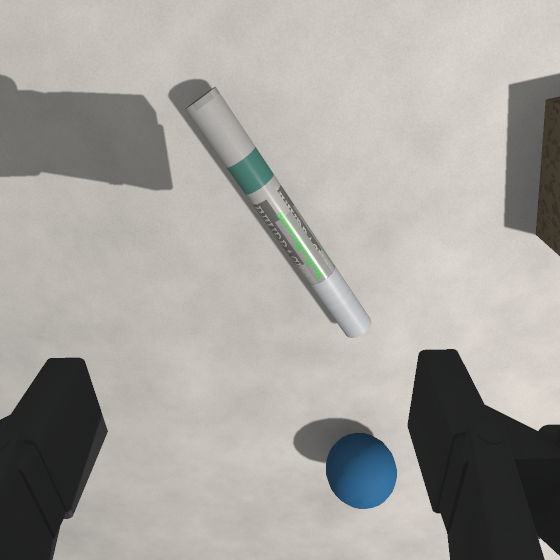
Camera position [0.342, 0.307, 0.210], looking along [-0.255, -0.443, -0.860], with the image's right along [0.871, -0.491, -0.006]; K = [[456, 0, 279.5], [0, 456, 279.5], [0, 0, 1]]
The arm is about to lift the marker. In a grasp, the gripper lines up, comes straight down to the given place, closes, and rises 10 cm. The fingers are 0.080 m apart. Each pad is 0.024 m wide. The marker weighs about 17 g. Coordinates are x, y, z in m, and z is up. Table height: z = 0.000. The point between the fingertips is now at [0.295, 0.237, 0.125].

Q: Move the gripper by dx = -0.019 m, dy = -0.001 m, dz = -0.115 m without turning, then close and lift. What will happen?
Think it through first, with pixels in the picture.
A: Open fingertips: [152, 239] and [318, 234]
Their height above the table: 0.010 m
Way in: a finger hits the marker at [320, 261].
Answer: A finger hits the marker on the way in.

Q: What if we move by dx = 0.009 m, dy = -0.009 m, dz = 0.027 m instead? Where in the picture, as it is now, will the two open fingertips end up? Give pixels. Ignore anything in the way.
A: [111, 504] and [501, 498]

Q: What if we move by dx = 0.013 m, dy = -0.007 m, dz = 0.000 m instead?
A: [154, 397] and [470, 390]

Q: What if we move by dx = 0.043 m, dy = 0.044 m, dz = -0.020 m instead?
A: [146, 142] and [504, 130]
